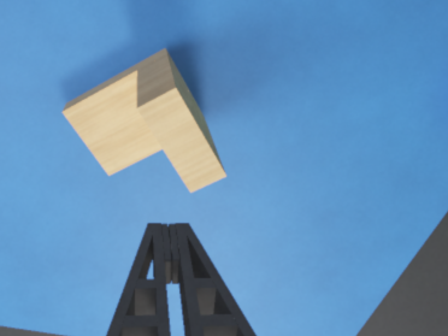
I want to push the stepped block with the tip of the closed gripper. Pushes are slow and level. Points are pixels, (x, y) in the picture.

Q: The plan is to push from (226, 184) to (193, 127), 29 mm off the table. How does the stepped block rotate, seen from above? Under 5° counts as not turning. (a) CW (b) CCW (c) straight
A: b
